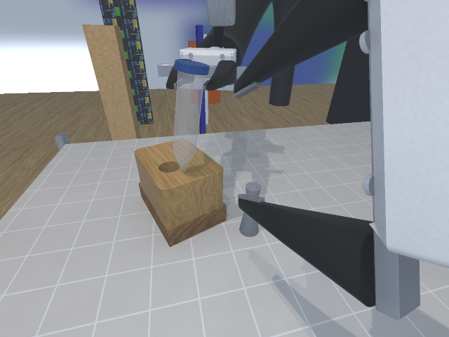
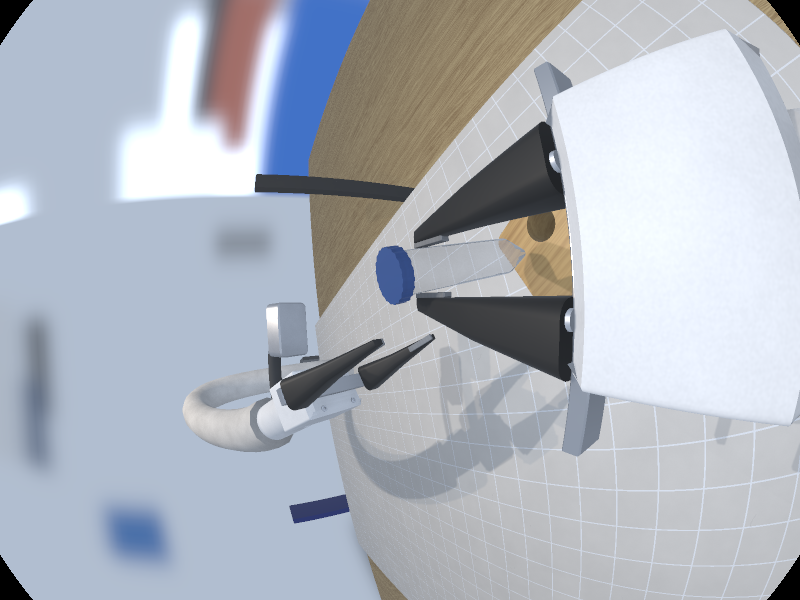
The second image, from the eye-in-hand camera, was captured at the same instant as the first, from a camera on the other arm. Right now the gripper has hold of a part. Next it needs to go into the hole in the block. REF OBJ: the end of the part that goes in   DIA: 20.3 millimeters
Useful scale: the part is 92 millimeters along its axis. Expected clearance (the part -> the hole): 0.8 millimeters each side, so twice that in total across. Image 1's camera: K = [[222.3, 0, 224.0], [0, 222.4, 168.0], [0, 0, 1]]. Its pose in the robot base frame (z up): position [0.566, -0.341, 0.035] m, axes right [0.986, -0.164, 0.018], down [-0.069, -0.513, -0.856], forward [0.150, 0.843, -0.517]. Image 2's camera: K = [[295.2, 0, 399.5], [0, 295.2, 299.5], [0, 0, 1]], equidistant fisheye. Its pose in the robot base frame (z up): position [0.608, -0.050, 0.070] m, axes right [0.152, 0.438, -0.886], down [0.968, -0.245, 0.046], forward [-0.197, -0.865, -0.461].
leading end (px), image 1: (182, 167)
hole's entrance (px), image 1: (169, 166)
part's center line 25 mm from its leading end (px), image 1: (185, 144)
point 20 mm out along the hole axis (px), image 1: (167, 149)
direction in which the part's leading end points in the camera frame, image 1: [-0.17, 0.84, 0.52]
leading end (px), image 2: (522, 253)
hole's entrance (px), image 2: (540, 224)
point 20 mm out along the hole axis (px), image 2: (520, 219)
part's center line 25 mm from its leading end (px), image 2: (495, 257)
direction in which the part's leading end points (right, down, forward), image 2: [0.87, -0.20, 0.46]
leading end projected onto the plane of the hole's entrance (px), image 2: (528, 253)
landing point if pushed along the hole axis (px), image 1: (183, 173)

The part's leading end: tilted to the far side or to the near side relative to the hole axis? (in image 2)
far side

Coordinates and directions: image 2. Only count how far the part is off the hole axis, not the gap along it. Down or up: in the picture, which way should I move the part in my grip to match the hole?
up

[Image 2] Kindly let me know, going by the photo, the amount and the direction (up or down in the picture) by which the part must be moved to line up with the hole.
Up, 19 mm

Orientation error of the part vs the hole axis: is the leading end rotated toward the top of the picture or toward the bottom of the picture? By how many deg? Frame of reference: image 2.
9° up

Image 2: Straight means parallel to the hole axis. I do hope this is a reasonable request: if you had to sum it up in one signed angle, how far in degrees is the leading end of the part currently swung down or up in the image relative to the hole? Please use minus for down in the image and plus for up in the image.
+9°

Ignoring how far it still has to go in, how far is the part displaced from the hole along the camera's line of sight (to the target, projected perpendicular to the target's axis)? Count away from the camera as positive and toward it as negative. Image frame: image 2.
+6 mm
